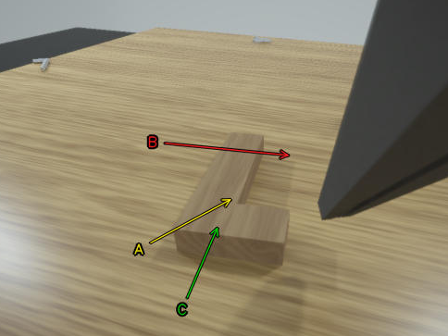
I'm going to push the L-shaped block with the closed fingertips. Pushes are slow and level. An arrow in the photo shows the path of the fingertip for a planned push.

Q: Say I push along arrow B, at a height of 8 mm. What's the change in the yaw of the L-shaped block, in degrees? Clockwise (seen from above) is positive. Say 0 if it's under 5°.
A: 40
